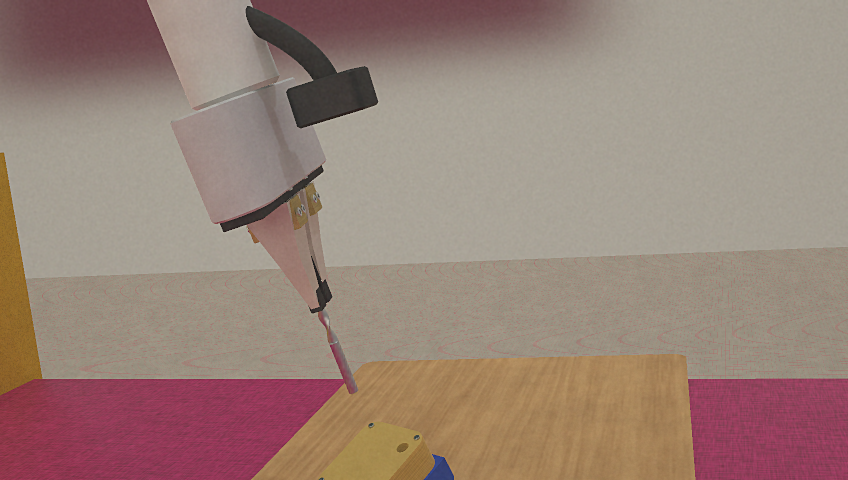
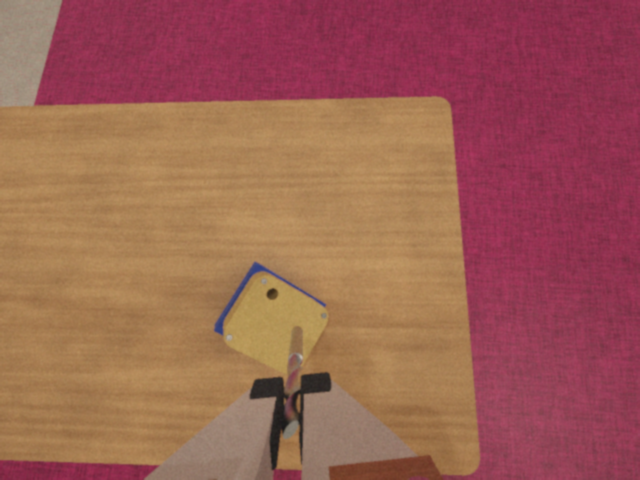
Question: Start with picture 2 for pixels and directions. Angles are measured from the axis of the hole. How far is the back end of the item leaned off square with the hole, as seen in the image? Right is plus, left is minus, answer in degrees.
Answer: -15.3°
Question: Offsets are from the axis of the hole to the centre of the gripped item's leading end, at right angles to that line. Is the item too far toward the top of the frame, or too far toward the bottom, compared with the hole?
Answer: Too far toward the bottom
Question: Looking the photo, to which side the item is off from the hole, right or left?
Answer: Right
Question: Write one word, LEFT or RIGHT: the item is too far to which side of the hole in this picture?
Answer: RIGHT
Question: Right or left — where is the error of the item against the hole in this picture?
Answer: Right
